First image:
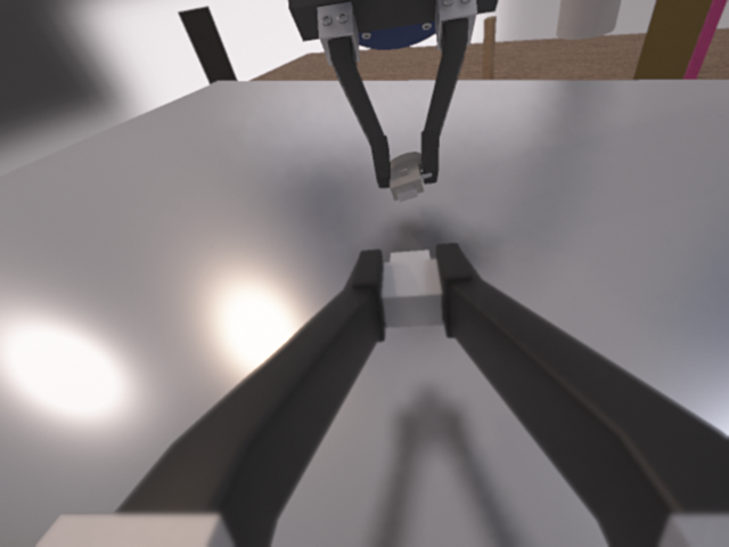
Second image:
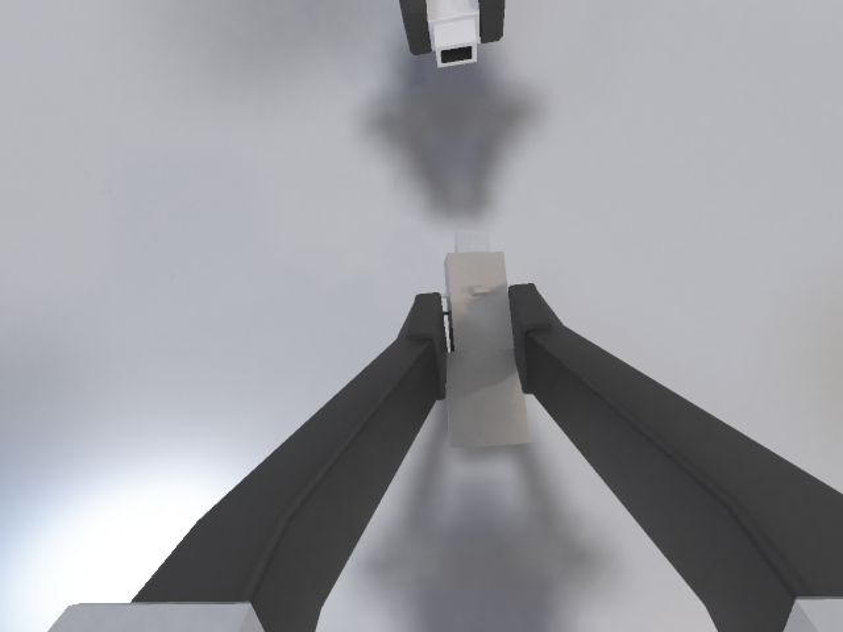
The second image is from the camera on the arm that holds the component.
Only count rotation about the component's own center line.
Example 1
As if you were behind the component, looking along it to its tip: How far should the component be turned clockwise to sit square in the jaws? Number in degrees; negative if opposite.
-13
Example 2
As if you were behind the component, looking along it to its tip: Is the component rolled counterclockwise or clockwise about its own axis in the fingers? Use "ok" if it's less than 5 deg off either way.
clockwise
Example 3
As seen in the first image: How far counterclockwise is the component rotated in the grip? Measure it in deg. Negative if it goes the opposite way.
+13
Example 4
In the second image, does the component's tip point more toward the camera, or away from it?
away
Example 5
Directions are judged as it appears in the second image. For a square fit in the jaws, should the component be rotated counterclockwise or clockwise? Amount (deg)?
counterclockwise, 13 deg
